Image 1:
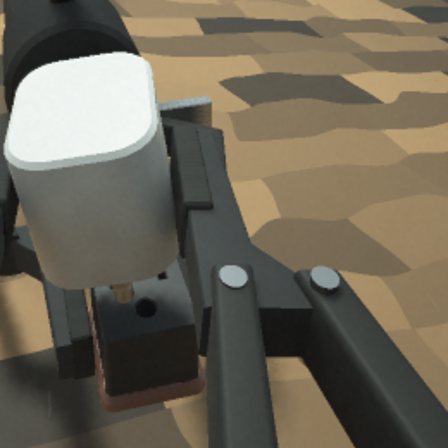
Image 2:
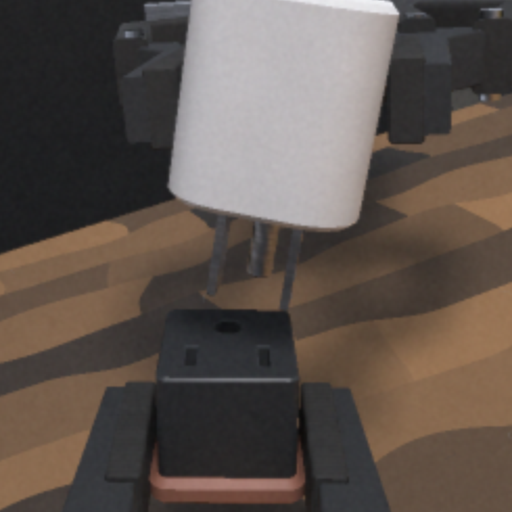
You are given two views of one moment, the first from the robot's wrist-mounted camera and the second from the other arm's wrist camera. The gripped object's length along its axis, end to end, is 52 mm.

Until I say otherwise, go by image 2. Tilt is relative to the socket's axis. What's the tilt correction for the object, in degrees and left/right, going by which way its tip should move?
8.1° right
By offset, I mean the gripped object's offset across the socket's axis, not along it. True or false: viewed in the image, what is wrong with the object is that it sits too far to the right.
True
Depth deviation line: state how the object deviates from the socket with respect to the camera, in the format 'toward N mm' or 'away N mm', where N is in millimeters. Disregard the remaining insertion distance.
away 3 mm
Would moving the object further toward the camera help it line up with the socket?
Yes
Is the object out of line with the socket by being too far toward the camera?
No
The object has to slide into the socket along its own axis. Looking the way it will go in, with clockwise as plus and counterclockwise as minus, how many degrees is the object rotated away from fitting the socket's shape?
+10.2°
